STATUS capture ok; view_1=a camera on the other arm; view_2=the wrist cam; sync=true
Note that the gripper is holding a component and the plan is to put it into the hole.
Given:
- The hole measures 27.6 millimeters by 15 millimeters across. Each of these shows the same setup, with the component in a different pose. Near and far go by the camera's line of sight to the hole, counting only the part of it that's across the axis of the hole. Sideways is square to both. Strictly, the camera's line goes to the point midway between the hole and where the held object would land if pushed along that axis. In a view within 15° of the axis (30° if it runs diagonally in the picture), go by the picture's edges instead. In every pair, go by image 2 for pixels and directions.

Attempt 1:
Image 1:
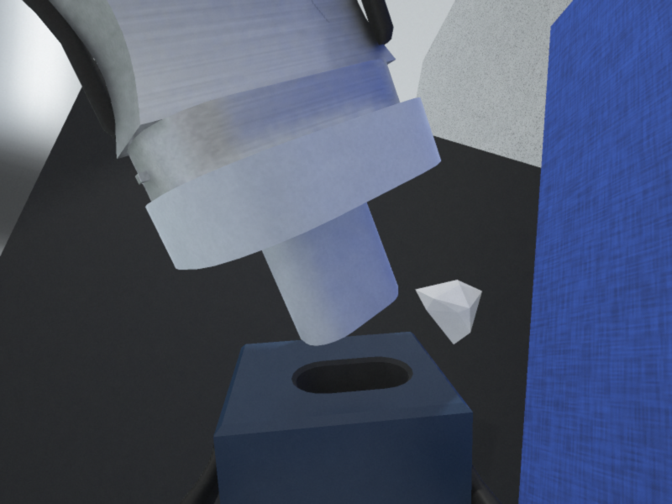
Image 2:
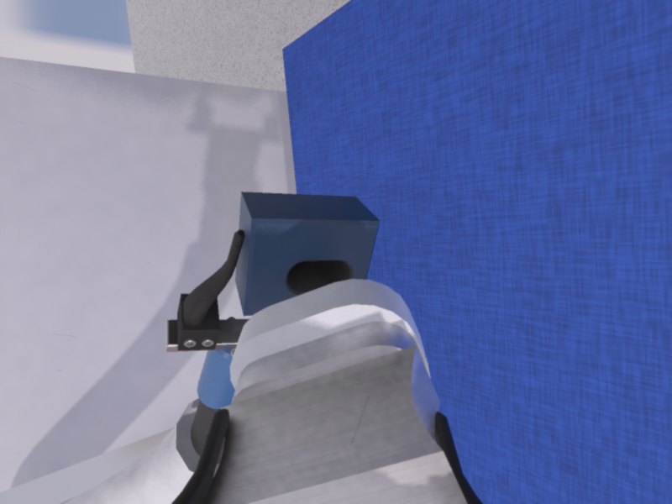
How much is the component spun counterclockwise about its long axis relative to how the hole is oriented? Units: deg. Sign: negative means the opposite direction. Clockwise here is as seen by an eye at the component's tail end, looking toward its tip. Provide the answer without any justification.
33
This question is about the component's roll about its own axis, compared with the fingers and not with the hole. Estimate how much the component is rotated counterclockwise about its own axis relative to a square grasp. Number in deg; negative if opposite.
24
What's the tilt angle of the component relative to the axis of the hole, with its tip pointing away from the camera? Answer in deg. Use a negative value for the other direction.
10
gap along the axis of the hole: 15.8 mm

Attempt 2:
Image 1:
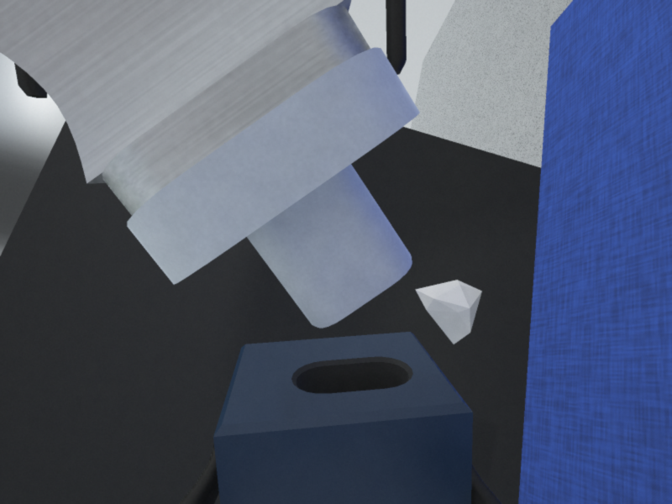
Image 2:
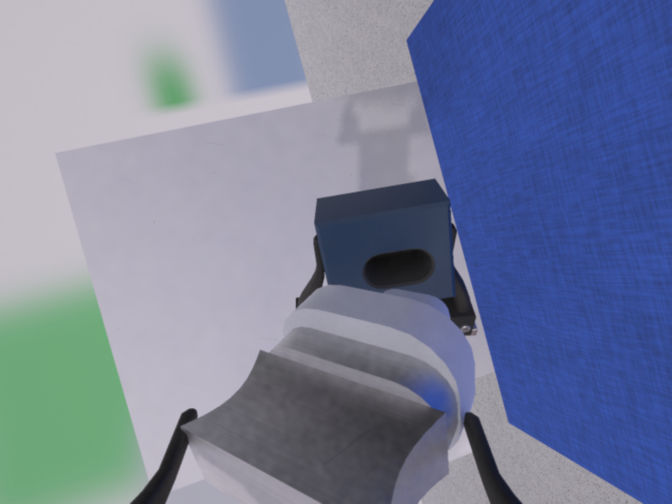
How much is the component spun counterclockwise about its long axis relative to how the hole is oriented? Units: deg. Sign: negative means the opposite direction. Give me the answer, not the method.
-1
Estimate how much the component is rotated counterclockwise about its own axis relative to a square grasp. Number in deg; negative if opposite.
12
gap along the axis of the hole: 21.5 mm

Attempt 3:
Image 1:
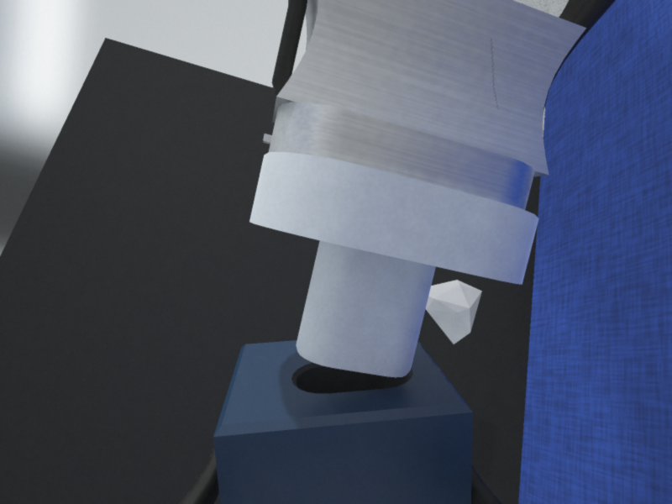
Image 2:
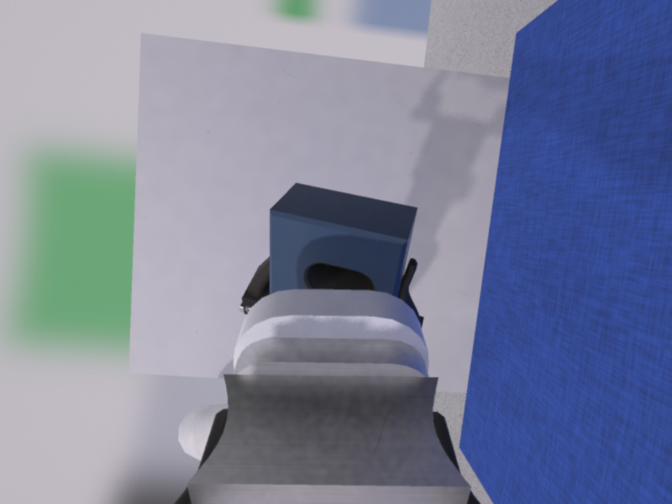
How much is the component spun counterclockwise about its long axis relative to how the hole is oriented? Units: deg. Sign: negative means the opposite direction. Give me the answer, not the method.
5
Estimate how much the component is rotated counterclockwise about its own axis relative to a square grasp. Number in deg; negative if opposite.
0
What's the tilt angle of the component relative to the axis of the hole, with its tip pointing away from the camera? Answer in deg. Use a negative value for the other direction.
10
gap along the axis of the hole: 6.0 mm

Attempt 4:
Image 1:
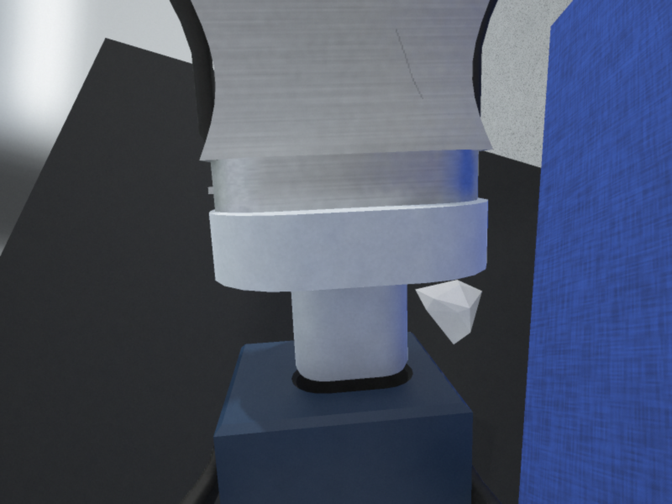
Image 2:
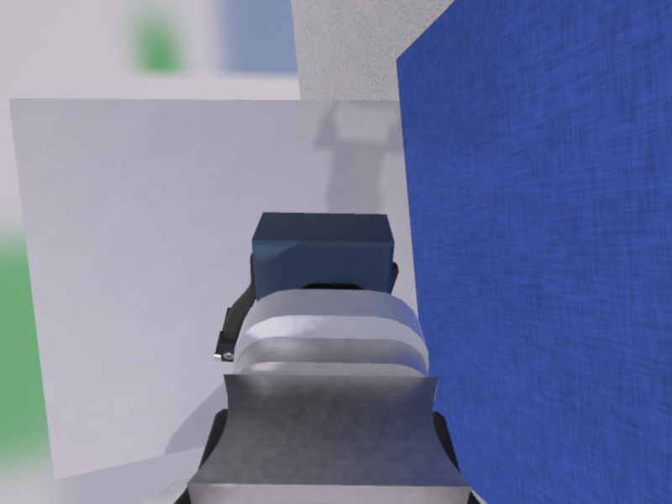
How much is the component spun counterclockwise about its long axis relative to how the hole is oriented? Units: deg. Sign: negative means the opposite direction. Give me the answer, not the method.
0
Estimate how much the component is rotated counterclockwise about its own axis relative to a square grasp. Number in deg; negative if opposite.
0
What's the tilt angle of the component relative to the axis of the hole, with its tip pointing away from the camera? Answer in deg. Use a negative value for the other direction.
0
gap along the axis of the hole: 2.1 mm
